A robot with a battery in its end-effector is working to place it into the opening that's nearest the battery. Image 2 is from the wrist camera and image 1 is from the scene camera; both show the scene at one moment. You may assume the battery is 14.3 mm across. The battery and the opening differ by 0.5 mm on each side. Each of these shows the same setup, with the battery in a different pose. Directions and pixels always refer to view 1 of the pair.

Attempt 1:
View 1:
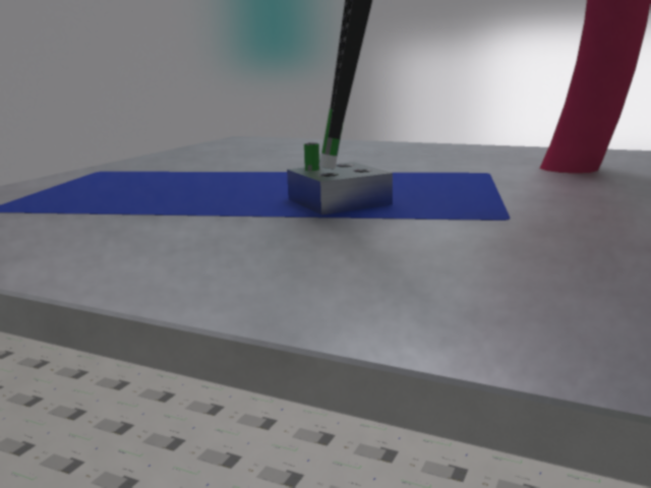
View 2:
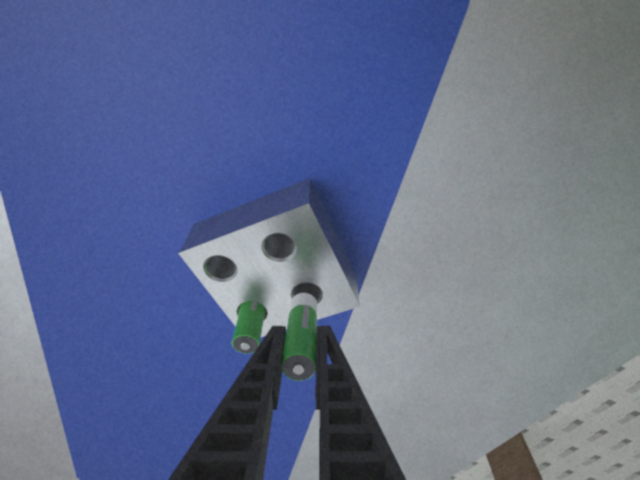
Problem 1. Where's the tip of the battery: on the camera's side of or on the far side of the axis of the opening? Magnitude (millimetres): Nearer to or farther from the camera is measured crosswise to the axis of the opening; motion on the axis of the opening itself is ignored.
1 mm to the far side
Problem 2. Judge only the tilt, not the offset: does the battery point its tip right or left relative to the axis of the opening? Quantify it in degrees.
12° left
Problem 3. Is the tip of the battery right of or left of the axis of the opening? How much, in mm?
1 mm left
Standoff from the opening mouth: 6 mm

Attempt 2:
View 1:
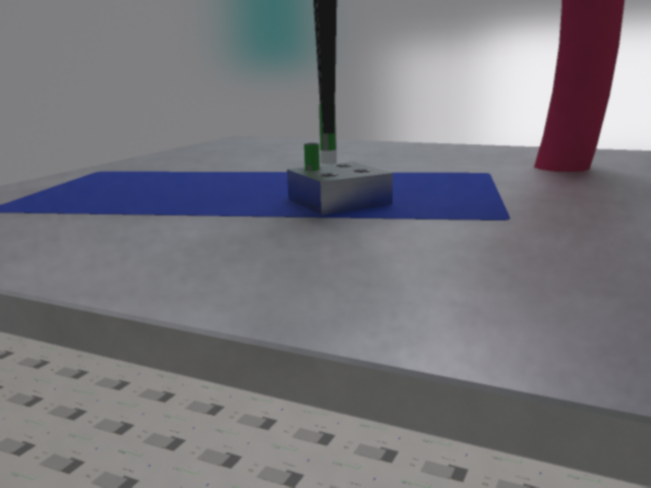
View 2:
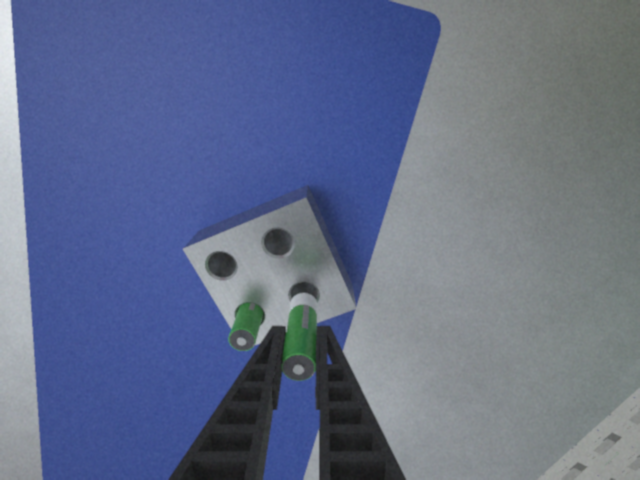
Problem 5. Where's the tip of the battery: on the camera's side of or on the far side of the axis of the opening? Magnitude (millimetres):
0 mm
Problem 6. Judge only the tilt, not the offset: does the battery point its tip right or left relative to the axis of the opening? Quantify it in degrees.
0°
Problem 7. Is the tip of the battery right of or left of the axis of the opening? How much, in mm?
0 mm
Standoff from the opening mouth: 10 mm

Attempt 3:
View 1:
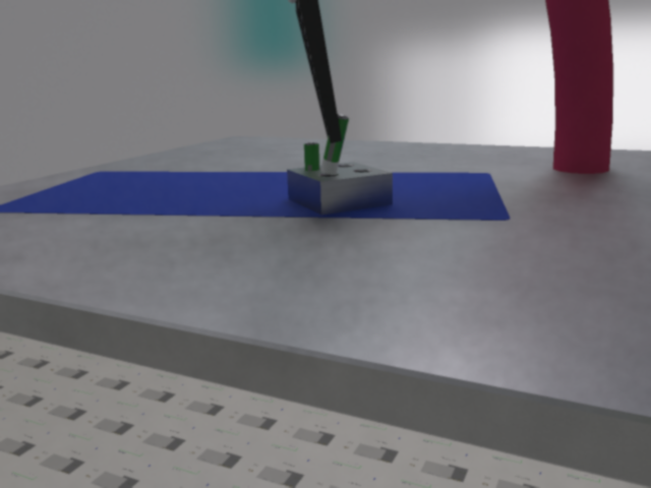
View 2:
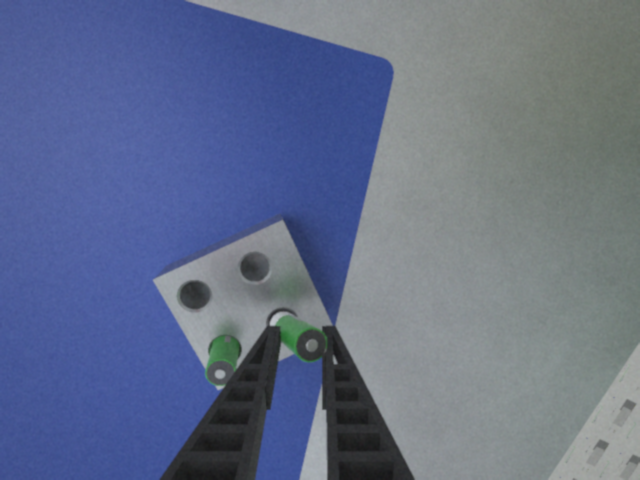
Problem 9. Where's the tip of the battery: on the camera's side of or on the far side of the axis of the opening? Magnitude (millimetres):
0 mm
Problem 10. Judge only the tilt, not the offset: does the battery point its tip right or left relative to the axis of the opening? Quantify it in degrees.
14° left
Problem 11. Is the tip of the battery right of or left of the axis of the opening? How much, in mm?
0 mm
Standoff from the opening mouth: 3 mm
